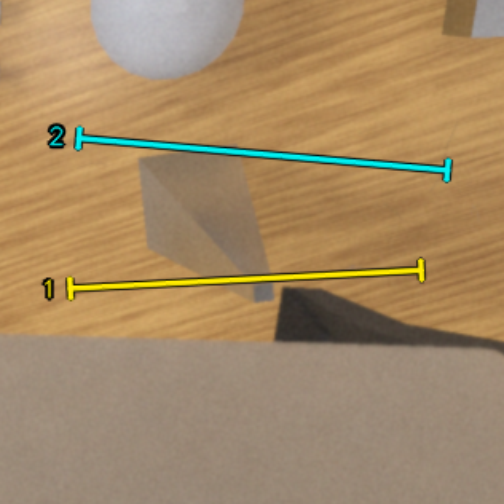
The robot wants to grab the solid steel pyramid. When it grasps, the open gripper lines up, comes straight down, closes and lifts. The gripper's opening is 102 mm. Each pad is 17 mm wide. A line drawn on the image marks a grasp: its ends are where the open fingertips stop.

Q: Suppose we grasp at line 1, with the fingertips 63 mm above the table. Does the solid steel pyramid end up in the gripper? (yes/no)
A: yes
